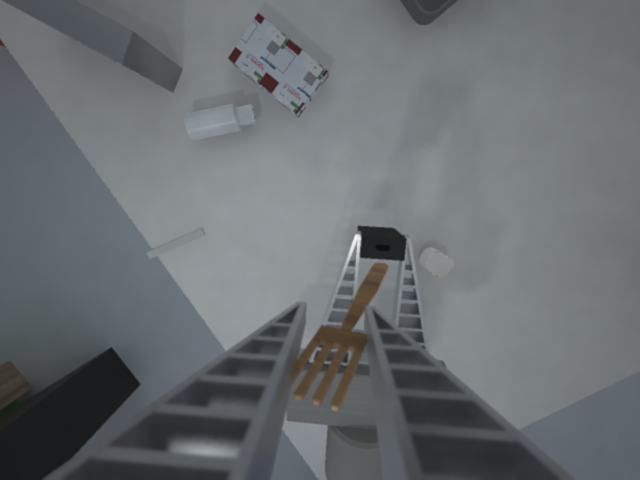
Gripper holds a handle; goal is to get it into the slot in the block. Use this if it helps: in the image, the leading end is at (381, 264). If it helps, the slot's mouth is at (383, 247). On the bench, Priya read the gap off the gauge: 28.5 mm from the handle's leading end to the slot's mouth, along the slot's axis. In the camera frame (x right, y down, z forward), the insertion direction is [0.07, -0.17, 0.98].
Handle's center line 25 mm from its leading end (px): (374, 278)
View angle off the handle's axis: 20°
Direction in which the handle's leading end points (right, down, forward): [0.34, -0.24, 0.91]
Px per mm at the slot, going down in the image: 1.4
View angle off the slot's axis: 14°
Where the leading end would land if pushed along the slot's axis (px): (376, 254)
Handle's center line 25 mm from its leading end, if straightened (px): (387, 275)
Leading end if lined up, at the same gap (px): (388, 257)
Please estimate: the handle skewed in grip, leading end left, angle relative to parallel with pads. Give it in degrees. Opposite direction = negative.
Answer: -16
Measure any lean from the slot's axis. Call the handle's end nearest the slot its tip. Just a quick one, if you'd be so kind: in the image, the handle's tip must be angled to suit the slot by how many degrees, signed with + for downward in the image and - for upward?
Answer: +4°
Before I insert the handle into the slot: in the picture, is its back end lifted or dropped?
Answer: Dropped
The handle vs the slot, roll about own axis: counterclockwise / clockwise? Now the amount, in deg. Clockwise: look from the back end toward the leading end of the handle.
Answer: 1° counterclockwise
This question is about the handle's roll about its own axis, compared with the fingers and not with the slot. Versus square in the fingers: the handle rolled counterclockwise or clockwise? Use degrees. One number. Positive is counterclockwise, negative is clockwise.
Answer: 1
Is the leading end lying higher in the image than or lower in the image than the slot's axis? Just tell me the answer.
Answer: Lower
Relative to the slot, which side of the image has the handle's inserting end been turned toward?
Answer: Right
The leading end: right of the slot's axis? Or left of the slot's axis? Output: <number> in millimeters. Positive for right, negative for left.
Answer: -4
